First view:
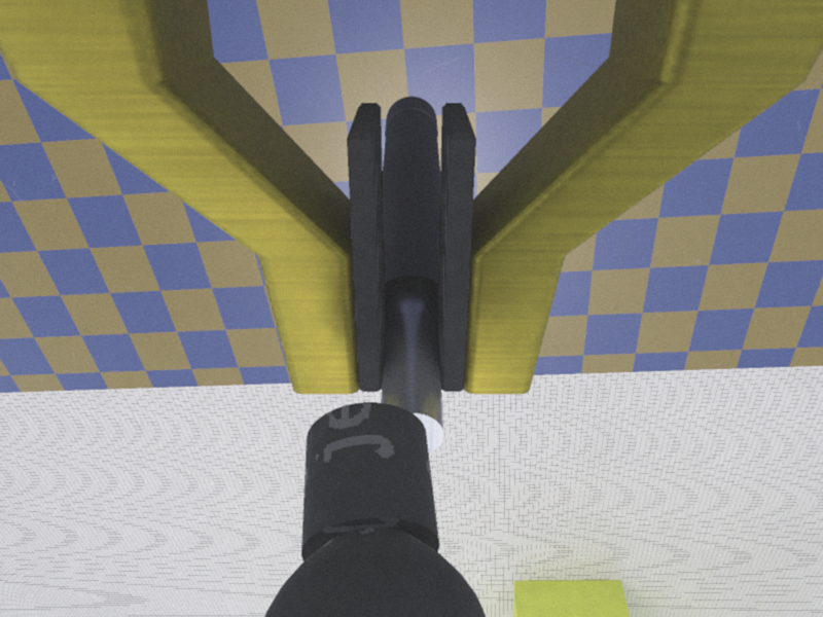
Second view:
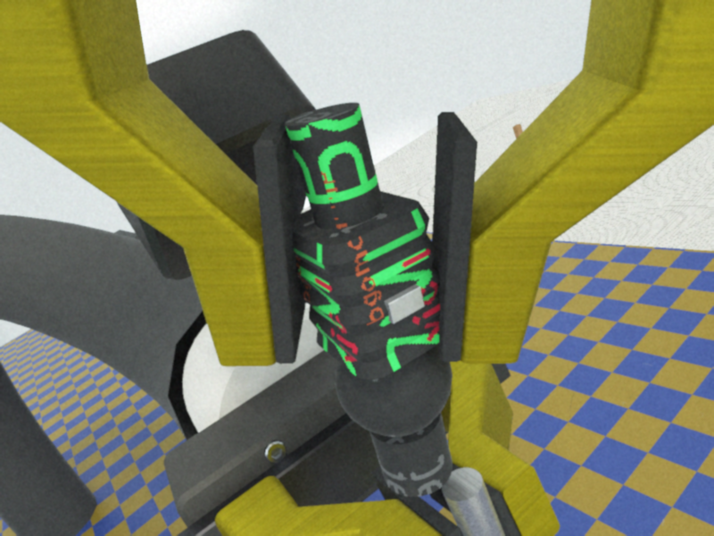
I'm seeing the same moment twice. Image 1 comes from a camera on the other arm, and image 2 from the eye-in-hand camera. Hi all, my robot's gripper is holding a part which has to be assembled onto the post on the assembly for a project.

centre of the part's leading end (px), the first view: x=366, y=436
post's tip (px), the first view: x=411, y=435
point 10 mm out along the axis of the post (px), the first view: x=411, y=526
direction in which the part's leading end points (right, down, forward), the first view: [-0.08, -0.69, 0.71]
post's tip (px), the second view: x=461, y=483
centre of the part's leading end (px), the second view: x=418, y=469
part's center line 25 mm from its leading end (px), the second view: x=381, y=333
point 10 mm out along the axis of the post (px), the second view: x=440, y=433
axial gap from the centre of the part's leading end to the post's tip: 3.7 mm
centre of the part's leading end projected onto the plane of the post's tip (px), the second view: x=426, y=487
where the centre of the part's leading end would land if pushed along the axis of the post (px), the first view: x=369, y=406
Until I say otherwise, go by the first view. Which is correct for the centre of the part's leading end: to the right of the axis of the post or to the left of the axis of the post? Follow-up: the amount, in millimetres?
4.1 mm left
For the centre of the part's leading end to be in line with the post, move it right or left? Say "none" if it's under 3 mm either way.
right
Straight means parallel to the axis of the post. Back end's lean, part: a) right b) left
a
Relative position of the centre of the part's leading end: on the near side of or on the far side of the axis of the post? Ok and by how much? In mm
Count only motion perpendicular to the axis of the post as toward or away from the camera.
3.9 mm to the near side
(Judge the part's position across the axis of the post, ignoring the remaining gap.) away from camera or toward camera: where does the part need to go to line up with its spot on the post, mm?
away from camera, 3.9 mm
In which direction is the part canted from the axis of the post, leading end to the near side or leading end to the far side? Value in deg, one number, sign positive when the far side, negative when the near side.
-7.0
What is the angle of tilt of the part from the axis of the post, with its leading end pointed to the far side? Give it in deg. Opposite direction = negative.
-7.0
